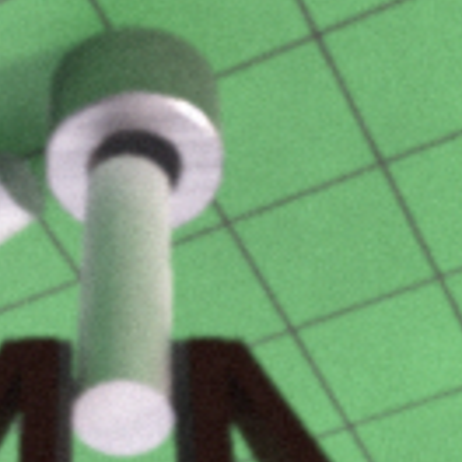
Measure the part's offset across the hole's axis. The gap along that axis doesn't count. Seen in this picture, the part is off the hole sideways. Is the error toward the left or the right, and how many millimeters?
Toward the left, 1 mm
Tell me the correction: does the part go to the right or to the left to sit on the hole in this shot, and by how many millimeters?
To the right, 1 millimeter
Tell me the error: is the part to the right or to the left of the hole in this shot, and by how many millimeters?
To the left, 1 millimeter
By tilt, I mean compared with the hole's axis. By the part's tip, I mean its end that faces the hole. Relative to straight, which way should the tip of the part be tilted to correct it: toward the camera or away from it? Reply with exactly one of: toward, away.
toward
